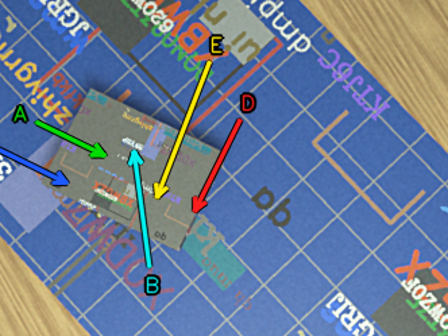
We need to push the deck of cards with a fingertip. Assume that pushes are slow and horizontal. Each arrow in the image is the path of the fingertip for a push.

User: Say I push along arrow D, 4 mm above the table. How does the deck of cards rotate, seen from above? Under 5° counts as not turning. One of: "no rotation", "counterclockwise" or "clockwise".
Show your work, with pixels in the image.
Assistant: The push goes from [239, 120] to [195, 210].
In the image, it goes mostly down.
The center of mass is at [135, 170].
The push's line passes right of the center of mass.
Pushing down, right of the center of mass, turns it clockwise.
Answer: clockwise
